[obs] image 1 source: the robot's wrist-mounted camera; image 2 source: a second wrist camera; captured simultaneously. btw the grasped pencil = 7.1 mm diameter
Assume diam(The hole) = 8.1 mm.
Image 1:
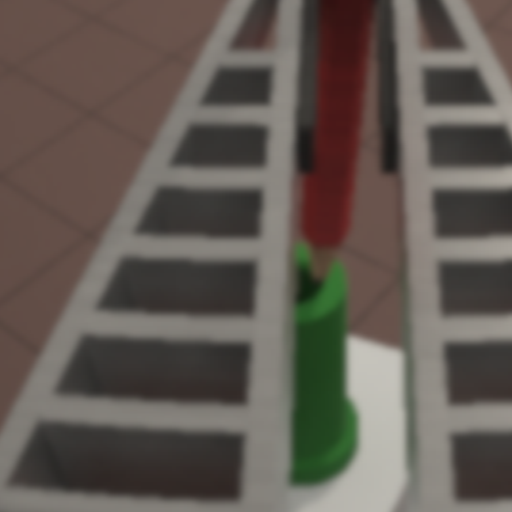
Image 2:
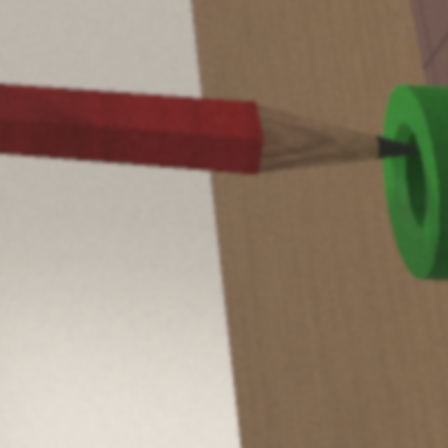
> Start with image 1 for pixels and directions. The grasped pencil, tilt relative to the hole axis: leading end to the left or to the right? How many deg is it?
4° left
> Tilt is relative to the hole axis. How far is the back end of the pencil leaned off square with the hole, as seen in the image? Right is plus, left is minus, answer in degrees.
4°
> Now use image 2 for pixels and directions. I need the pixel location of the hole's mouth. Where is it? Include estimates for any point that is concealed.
(408, 180)
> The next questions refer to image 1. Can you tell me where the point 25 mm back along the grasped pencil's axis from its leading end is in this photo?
(330, 172)
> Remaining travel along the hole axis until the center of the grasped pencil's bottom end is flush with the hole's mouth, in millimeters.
0.2 mm
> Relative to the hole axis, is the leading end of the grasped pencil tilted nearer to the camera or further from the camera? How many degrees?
4° further
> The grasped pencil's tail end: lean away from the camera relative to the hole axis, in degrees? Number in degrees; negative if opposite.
-4
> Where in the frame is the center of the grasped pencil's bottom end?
(319, 287)
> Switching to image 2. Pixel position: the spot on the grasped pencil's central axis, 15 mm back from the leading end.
(225, 135)
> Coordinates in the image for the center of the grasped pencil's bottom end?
(415, 150)
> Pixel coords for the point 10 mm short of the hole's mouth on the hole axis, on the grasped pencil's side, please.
(281, 173)
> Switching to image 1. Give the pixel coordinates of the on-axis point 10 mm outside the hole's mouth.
(289, 236)
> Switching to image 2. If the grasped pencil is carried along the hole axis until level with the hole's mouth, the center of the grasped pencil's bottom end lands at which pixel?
(418, 150)
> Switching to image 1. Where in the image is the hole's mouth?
(291, 281)
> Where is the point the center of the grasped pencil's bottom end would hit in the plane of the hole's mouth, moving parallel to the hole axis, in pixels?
(319, 288)
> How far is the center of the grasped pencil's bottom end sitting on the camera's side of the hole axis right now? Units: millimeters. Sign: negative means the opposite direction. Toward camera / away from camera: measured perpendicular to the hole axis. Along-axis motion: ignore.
1.5
